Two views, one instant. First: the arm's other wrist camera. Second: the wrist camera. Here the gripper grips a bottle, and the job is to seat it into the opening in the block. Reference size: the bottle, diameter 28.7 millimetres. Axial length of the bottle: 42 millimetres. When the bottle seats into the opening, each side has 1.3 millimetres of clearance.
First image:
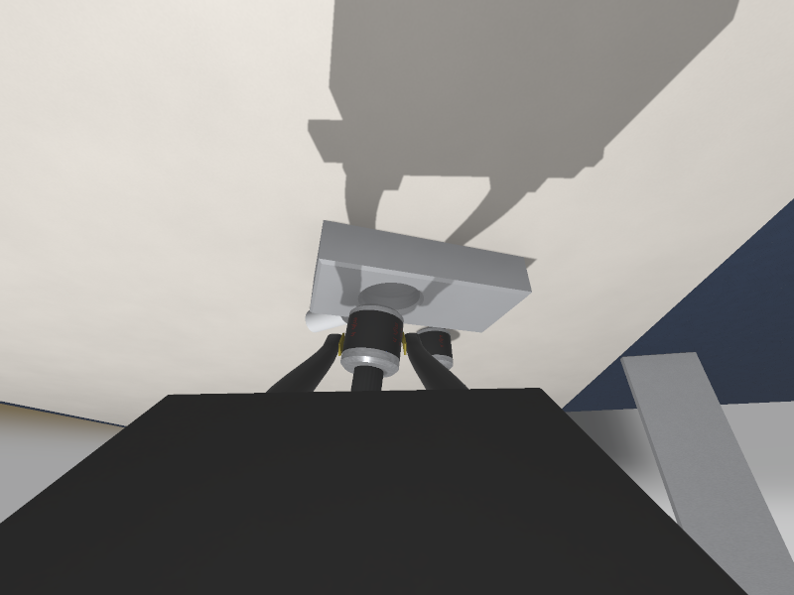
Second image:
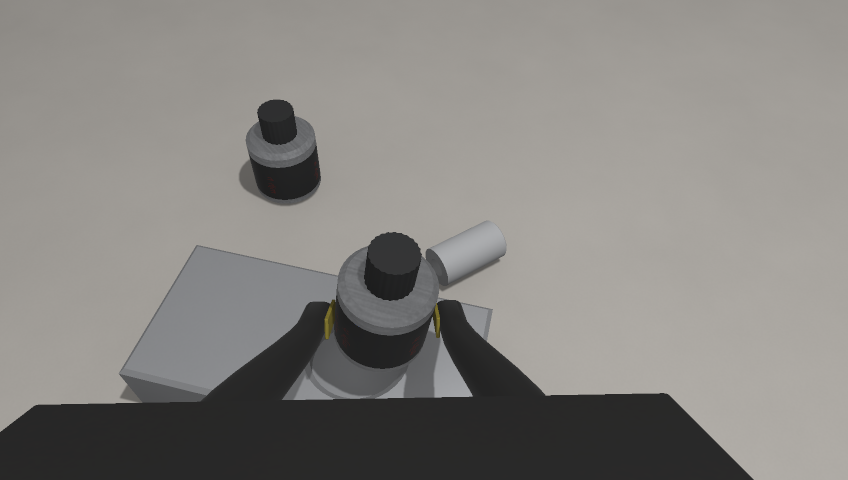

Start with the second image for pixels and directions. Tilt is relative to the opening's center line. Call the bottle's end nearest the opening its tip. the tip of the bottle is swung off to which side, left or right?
left
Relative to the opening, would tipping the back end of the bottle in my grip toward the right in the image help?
No
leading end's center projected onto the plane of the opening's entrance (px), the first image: [377, 301]
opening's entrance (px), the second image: [357, 350]
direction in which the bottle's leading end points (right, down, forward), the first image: [0.10, -0.87, 0.48]
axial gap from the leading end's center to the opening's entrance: 8 mm
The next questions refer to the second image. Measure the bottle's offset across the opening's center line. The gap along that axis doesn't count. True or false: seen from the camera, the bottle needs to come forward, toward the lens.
True
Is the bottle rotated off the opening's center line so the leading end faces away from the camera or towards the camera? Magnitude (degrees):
0°
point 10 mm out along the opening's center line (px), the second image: [355, 335]
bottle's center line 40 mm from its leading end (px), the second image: [393, 257]
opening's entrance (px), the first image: [390, 300]
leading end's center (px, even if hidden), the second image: [379, 333]
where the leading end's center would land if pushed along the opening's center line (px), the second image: [379, 346]
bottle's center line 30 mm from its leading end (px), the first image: [369, 370]
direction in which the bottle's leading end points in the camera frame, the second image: [-0.15, 0.63, 0.76]
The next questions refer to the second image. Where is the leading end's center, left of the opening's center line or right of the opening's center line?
right
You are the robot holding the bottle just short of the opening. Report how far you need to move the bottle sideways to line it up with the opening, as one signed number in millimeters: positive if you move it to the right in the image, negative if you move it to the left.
-7 mm
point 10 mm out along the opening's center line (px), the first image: [391, 316]
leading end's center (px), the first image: [377, 314]
